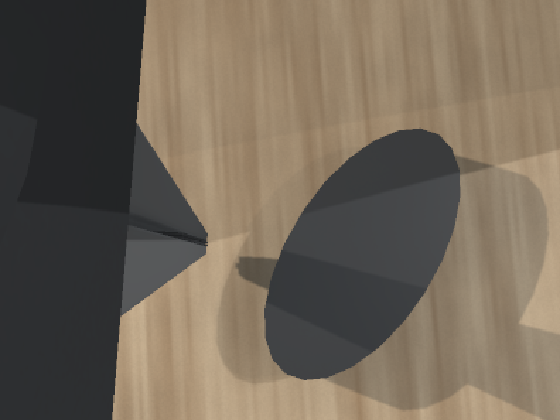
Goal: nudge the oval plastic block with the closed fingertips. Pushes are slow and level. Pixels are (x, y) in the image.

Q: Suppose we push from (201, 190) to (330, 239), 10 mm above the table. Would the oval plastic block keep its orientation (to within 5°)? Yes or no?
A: Yes

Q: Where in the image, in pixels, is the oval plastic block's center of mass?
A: (360, 252)

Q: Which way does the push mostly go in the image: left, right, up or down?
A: right
